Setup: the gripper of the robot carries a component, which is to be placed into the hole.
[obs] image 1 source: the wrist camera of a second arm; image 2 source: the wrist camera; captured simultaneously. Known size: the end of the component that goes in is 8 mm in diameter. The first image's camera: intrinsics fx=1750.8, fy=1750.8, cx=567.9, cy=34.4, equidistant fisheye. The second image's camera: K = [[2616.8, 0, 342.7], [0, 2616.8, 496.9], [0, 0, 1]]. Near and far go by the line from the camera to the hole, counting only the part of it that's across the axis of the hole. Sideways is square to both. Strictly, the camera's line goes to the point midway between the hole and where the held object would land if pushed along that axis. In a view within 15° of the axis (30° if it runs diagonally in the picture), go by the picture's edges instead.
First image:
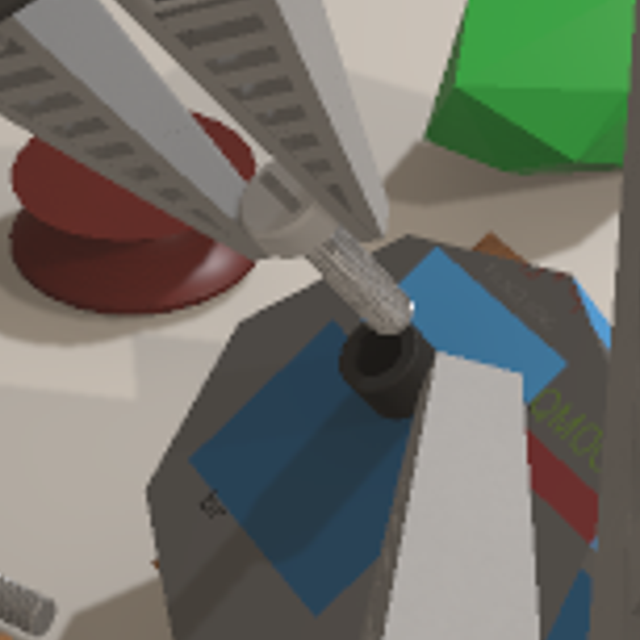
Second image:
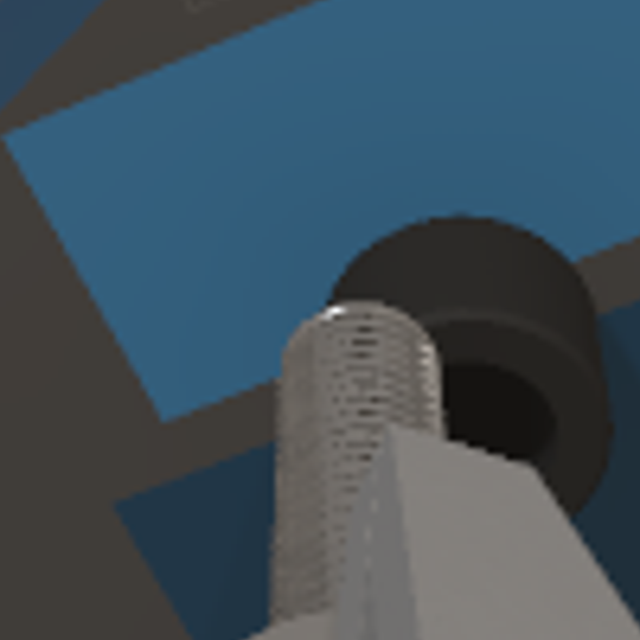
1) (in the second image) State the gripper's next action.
Shift the component 5.0 mm to the right and 4.5 mm away from the viewer. Then slide it straight in.
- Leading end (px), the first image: [392, 315]
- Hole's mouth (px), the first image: [377, 351]
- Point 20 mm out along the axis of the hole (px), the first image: [317, 290]
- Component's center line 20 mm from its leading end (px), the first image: [335, 252]
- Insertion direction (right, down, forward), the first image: [0.38, 0.60, 0.71]
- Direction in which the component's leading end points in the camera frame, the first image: [0.38, 0.60, 0.71]
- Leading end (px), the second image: [360, 369]
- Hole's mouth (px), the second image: [466, 442]
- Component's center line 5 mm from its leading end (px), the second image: [360, 423]
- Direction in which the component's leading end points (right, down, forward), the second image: [0.00, -0.54, 0.84]
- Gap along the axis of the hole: 0.2 mm
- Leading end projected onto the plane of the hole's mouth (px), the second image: [360, 368]
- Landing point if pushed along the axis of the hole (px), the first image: [393, 315]
